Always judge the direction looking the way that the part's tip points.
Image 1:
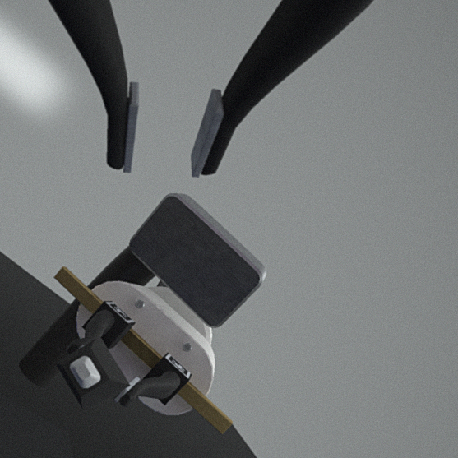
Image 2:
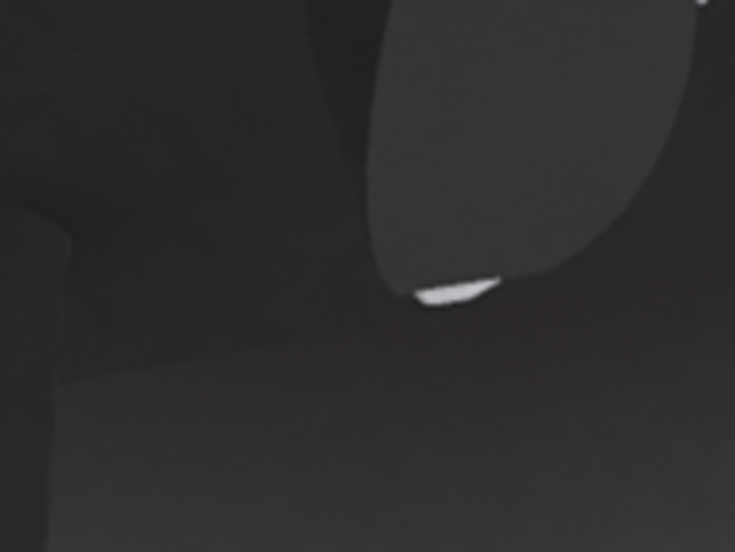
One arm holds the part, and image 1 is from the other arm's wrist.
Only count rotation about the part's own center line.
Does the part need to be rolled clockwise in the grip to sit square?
yes
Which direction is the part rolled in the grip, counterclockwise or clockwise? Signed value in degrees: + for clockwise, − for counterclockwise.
-14.7
